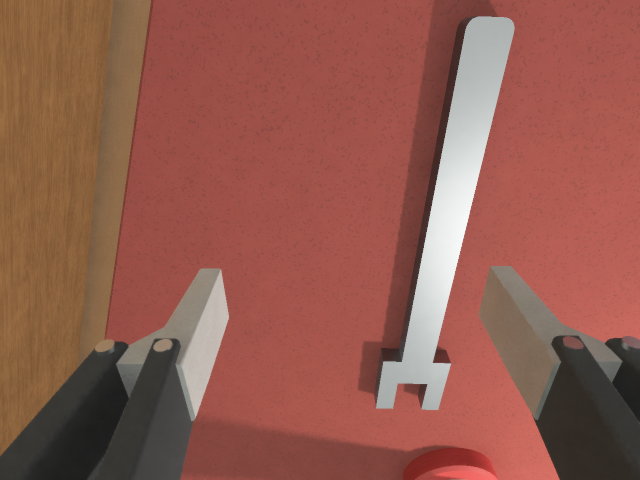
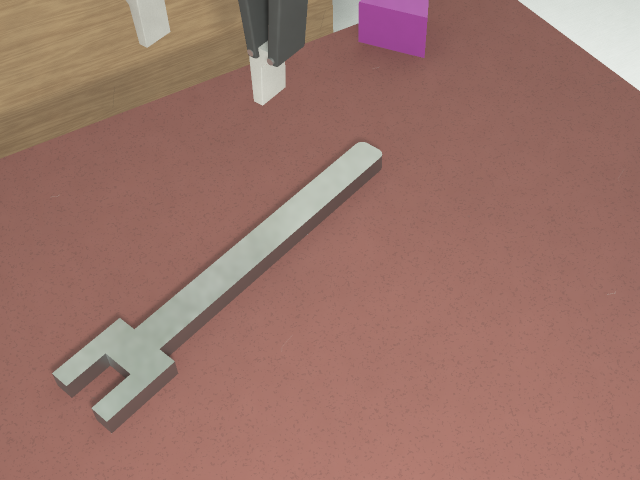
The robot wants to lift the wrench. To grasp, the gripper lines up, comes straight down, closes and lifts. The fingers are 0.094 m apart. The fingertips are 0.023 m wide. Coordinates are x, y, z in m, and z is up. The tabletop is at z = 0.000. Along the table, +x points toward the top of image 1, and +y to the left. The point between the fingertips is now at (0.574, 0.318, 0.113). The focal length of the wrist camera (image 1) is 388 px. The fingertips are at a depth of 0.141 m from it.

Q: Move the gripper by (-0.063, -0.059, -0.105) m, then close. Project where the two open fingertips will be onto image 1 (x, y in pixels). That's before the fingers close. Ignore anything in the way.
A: (357, 274) and (496, 273)

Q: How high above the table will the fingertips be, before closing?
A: 0.008 m

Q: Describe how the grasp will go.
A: It's held firmly, and lifts cleanly.
